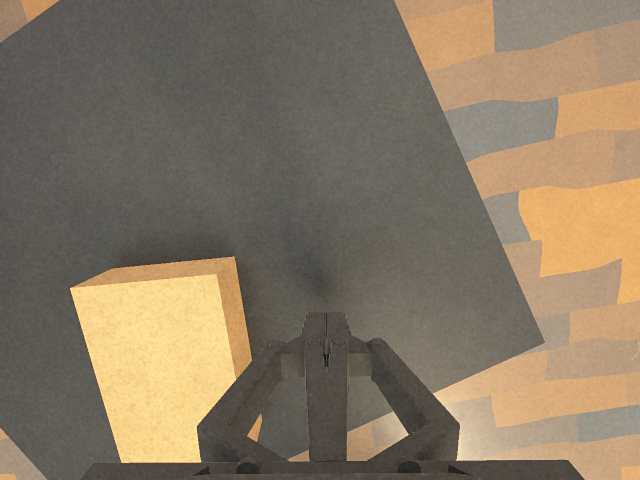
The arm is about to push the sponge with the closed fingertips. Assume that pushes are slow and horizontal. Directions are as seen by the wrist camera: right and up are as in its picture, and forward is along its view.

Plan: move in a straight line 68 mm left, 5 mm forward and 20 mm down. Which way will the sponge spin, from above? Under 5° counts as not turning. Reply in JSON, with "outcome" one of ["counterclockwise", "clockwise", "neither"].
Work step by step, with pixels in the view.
The push goes from (325, 321) to (194, 356).
In the view, it goes mostly left.
The center of mass is at (180, 363).
The push's line passes through the center of mass.
Pushing left, through the center of mass, slides it with almost no turn.
Answer: {"outcome": "neither"}

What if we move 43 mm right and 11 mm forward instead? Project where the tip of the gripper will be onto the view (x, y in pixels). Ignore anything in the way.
(404, 315)

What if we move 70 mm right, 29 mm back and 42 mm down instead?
(499, 443)

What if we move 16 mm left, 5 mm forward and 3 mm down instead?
(294, 325)

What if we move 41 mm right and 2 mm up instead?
(408, 317)
